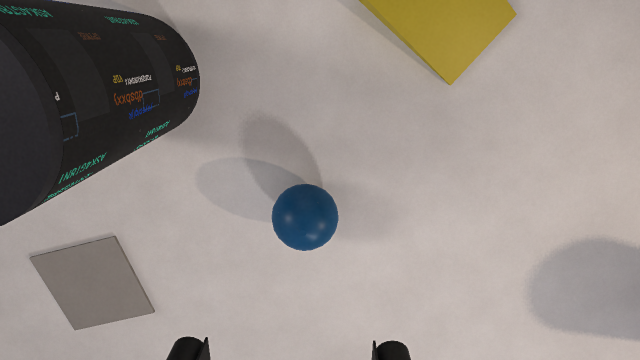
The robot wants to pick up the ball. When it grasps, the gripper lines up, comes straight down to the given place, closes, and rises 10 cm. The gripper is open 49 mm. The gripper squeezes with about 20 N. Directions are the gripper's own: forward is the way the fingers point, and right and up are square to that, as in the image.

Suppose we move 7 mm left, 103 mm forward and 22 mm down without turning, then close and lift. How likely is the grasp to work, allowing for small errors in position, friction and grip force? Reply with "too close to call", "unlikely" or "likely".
too close to call
